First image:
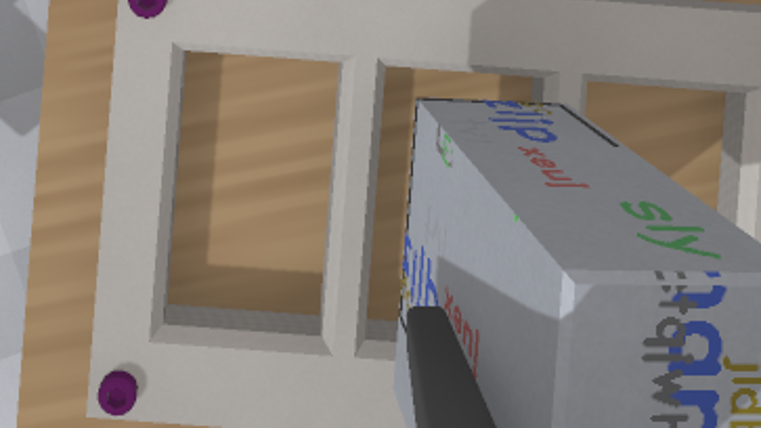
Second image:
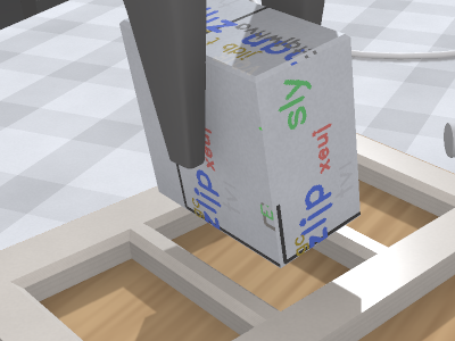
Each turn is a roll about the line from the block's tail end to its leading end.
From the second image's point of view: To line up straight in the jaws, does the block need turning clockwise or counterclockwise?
Counterclockwise

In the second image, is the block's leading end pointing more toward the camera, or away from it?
Away
